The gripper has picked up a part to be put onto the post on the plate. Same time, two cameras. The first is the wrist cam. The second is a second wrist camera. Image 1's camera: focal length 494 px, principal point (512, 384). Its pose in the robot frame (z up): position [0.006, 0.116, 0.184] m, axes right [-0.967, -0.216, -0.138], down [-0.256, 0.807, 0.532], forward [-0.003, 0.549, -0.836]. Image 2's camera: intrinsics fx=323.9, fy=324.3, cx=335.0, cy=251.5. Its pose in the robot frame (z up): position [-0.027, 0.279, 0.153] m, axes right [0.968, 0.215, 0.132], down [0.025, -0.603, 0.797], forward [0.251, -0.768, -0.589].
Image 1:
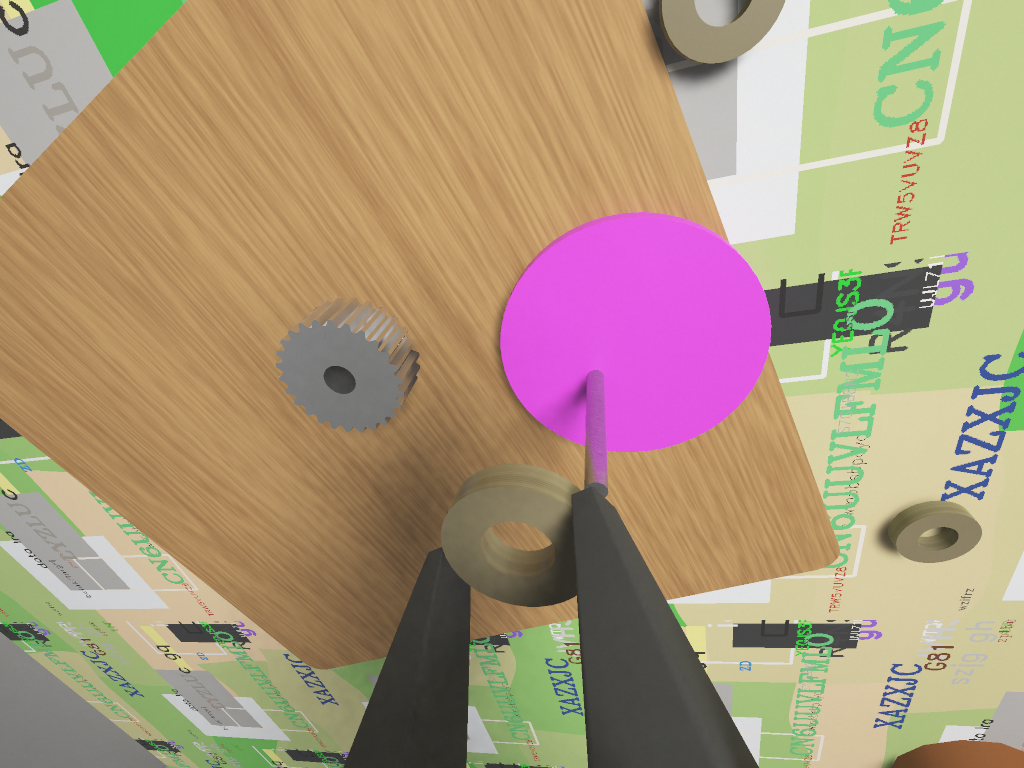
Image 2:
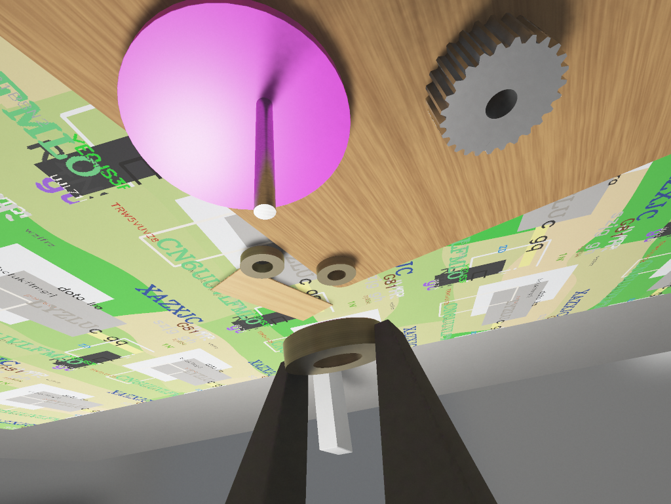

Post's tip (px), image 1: (596, 491)
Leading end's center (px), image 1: (523, 524)
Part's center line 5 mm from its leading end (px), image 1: (519, 542)
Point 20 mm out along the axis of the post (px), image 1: (596, 551)
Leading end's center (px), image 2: (333, 336)
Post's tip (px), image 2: (264, 212)
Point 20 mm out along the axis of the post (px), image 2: (265, 267)
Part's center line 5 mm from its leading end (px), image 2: (336, 353)
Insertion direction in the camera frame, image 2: [-0.13, -0.80, 0.59]
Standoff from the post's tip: 32 mm
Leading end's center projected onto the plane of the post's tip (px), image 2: (321, 248)
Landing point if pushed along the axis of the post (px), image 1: (539, 425)
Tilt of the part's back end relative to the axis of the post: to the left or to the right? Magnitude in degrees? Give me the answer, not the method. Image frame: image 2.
Right, 3°
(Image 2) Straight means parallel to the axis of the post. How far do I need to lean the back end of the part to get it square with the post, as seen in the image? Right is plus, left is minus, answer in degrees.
-3°
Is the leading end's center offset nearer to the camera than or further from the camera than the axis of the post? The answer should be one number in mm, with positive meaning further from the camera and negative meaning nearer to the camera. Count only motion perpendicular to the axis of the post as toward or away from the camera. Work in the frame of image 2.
20
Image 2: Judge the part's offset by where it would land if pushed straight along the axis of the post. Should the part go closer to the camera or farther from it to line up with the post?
Closer
